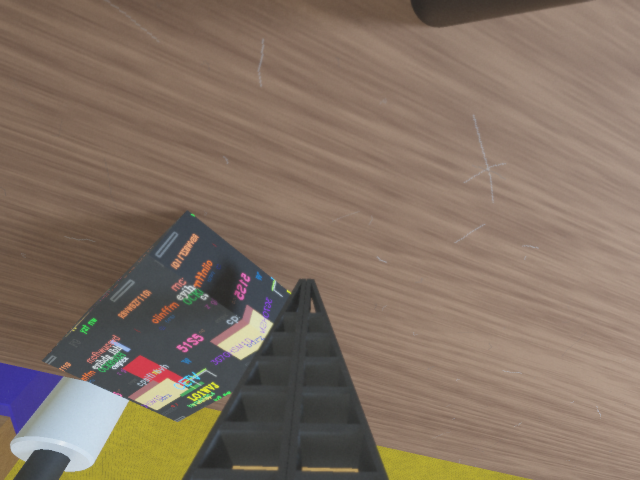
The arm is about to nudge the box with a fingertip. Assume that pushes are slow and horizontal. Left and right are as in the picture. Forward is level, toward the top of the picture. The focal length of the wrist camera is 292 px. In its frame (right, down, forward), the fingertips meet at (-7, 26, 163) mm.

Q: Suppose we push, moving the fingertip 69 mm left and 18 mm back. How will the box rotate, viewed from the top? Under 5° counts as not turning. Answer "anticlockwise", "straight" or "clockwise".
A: anticlockwise

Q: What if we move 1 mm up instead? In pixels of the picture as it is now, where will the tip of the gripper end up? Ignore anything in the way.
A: (306, 287)

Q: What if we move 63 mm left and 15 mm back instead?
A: (200, 303)

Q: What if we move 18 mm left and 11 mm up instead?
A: (270, 299)
